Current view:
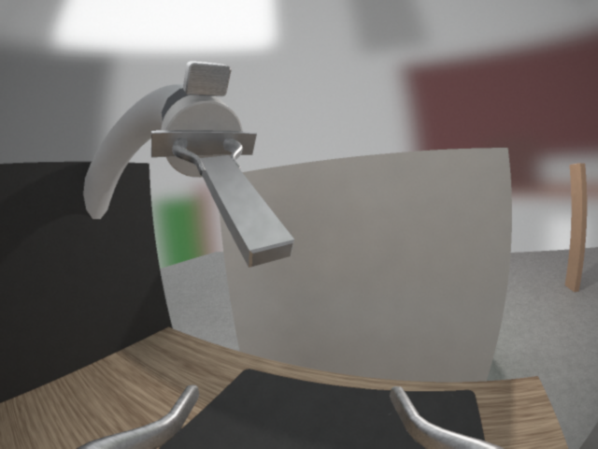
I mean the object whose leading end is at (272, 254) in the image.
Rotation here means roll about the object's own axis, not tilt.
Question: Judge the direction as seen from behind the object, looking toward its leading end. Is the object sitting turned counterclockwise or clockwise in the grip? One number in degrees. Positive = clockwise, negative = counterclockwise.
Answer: 5
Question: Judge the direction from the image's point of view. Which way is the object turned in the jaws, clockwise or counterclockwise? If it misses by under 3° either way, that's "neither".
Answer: counterclockwise
